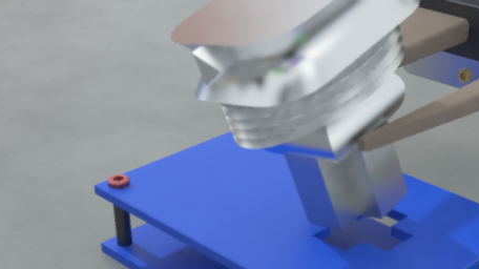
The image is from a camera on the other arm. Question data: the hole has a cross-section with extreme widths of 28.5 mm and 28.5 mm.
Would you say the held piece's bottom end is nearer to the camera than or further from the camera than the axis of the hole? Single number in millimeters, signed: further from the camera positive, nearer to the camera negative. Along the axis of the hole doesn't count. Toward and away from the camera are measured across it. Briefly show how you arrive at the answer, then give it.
Tip at (356, 200), hole at (361, 225)
Gap along the axis ≈ 7.6 mm
Pushed straight in, it lands at (354, 223)
Its miss has a component of 1.6 px further from the camera
Scale that way ≈ 1.71 px/mm
Offset = 1.6 / 1.71 = 0.9 mm
So: 0.9
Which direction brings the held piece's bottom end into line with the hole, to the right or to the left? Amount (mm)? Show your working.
Tip at (356, 200), hole at (361, 225)
Gap along the axis ≈ 7.6 mm
Pushed straight in, it lands at (354, 223)
Its miss has a component of 6.4 px to the left
Scale that way ≈ 3.5 px/mm
Offset = 6.4 / 3.5 = 1.8 mm
So: 1.8 mm right
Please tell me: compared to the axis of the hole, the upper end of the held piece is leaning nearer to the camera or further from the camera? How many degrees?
5 degrees nearer
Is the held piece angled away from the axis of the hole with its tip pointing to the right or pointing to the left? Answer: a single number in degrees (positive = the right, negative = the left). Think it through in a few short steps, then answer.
Tip at (356, 200)
50 mm back along its center line: (303, 36)
If it were straight, that would be at (368, 22)
The difference has a component of 63.3 px to the left
At about 3.99 px/mm, that's 63.3 / 3.99 = 15.9 mm
Its upper end leans asin(15.9 / 50) = 19° that way, so its tip points to the right
So: 19
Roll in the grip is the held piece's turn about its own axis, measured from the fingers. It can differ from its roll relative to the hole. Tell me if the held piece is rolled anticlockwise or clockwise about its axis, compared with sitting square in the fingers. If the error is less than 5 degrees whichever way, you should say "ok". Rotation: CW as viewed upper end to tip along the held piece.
ok
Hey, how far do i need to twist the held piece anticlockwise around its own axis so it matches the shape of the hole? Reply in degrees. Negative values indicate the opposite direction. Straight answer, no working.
-1
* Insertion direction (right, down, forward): [0.00, 0.82, 0.57]
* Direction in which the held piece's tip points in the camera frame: [0.32, 0.76, 0.57]
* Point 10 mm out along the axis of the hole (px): (363, 194)
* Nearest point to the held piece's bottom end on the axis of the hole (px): (362, 202)
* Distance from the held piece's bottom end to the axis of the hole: 2.1 mm
